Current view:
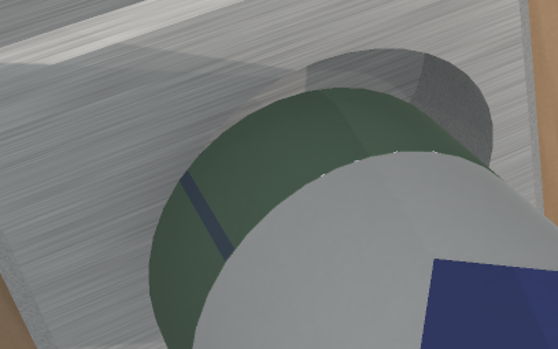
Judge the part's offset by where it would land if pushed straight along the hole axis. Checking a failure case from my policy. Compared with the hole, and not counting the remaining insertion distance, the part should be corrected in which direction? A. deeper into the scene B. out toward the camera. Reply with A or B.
A
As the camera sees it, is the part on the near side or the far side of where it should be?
the near side
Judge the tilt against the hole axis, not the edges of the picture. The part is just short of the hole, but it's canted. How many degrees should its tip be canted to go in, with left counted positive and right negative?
-5.7°
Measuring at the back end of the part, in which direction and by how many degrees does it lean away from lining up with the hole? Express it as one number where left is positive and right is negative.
-5.7°
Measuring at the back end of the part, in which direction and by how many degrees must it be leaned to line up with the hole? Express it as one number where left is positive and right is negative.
+5.7°
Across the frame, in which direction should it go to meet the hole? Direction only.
right
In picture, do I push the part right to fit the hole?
Yes
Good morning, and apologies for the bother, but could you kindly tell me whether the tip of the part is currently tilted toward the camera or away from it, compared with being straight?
Away
